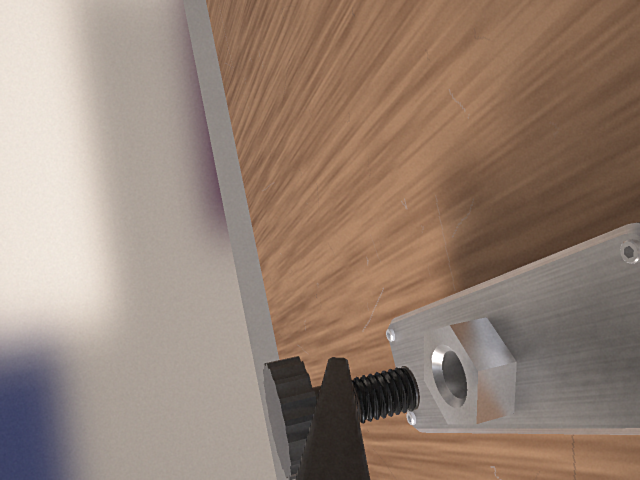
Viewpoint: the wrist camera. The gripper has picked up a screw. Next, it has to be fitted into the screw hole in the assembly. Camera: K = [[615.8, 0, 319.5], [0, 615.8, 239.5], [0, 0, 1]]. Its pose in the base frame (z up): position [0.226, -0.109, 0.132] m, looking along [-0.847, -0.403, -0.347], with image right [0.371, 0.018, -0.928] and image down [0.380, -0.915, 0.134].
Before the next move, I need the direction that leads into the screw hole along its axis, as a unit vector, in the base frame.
[0.00, 0.00, -1.00]
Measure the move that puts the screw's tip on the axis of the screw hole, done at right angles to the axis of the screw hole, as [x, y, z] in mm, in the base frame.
[0.2, 0.9, 0.0]
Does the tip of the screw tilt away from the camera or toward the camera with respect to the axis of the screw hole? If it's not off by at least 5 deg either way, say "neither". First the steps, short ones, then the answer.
If it were straight, the screw would be seen about 64° from end-on
It's seen about 71° from end-on
Its tail end leans 71 - 64 = 7° away from the camera, so its tip points toward the camera
Answer: Toward
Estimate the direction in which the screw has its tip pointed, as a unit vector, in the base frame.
[0.08, 0.07, -0.99]
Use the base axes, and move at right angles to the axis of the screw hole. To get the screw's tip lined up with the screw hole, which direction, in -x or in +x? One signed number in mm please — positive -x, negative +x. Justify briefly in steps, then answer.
Move down in the image ≈ -0.5 mm, along [0.66, -0.75, 0.00]
Move away from the camera ≈ -0.7 mm, along [-0.75, -0.66, 0.00]
x: -0.5 × 0.66 + -0.7 × -0.75 = 0.2 mm
Answer: -0.2
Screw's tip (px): [411, 387]
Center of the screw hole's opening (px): [448, 376]
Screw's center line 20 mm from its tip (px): [338, 405]
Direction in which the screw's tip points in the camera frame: [0.96, -0.17, 0.24]
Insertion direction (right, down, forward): [0.93, -0.13, 0.35]
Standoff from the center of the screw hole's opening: 11.4 mm
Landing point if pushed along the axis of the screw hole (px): [448, 378]
